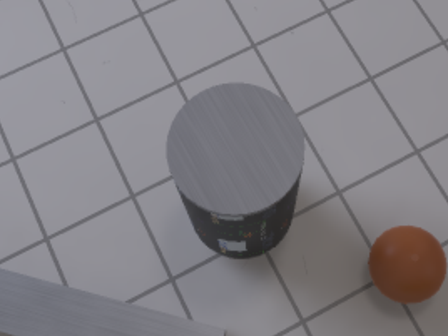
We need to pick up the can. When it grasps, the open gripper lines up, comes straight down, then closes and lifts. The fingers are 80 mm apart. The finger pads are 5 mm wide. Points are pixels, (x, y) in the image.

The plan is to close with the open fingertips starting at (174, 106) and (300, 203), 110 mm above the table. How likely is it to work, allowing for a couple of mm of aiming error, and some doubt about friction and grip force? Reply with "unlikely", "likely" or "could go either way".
likely
